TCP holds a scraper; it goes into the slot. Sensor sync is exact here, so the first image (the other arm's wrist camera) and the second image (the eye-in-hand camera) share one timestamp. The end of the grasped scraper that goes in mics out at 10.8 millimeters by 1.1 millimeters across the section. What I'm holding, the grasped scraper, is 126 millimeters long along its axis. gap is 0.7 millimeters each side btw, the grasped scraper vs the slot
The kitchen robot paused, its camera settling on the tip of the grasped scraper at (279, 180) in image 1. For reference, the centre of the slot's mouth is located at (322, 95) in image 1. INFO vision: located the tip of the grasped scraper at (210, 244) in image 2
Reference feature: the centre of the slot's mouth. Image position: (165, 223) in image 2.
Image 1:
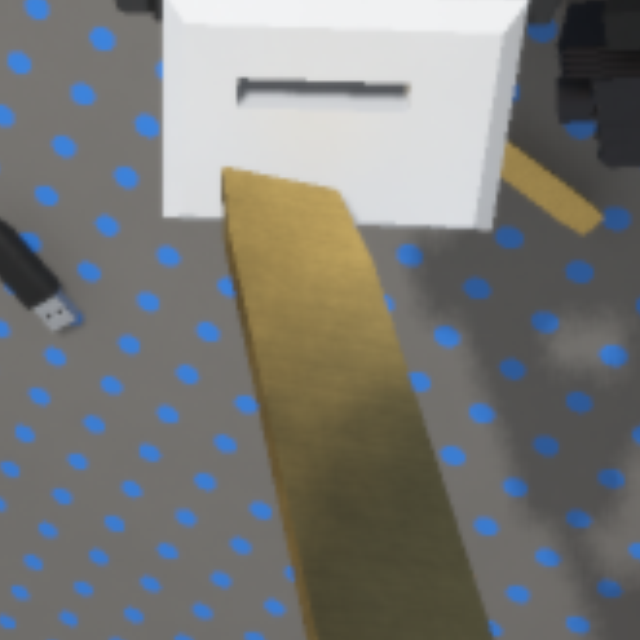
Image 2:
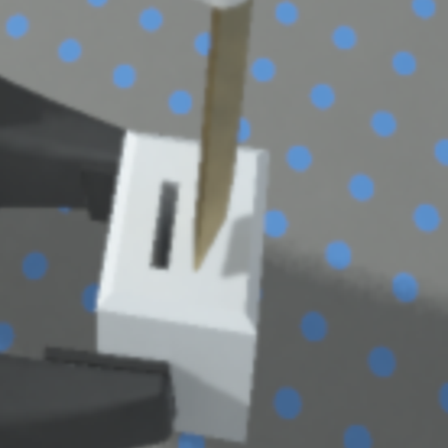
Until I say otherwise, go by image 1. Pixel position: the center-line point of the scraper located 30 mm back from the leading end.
(368, 513)

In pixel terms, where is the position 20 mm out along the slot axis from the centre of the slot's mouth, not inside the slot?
(329, 287)

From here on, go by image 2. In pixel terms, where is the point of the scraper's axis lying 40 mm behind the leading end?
(232, 14)

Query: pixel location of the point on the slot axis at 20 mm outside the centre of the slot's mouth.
(167, 139)

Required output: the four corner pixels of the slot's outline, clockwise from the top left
(162, 179), (180, 182), (168, 270), (149, 267)

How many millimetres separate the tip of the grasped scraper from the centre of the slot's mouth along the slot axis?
1.8 mm

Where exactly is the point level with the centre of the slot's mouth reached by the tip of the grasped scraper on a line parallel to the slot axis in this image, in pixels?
(210, 251)

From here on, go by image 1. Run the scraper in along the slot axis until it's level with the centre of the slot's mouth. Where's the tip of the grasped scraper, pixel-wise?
(280, 165)

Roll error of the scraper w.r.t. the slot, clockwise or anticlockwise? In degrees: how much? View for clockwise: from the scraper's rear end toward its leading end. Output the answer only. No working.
Clockwise, 20°

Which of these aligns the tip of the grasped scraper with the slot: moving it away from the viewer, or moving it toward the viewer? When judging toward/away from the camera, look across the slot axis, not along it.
Toward

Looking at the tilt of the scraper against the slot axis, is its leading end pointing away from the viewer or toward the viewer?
Toward

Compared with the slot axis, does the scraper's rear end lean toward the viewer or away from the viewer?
Away

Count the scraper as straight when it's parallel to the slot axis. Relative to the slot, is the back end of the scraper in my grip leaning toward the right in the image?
Yes

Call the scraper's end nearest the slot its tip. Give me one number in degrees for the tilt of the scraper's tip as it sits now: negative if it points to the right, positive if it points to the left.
+10°

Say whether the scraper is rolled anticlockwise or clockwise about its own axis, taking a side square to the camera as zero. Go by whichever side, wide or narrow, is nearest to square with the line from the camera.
Clockwise

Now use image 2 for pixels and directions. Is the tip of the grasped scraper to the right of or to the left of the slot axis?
Right
